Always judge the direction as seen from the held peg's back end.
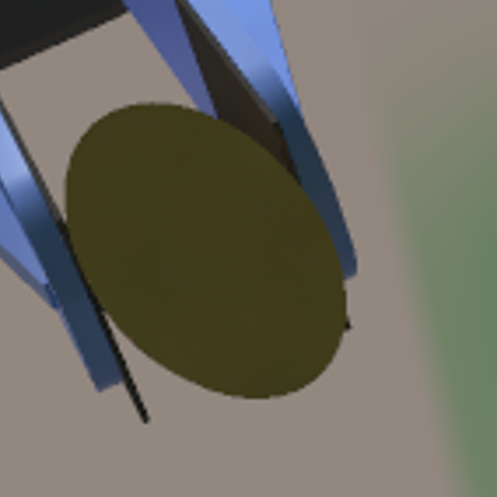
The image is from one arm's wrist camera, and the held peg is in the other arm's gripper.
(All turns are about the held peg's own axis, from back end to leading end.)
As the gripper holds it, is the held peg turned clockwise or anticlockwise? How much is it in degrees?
Clockwise, 17 deg
